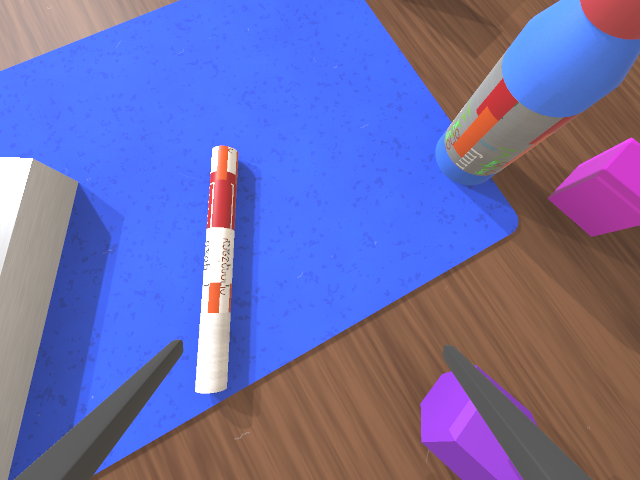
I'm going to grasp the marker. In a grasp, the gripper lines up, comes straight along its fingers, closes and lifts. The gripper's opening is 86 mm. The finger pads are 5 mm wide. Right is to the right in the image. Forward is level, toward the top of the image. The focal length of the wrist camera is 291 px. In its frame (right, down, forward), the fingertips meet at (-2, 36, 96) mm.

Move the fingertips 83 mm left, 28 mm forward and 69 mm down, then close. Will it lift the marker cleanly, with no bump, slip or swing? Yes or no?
Yes
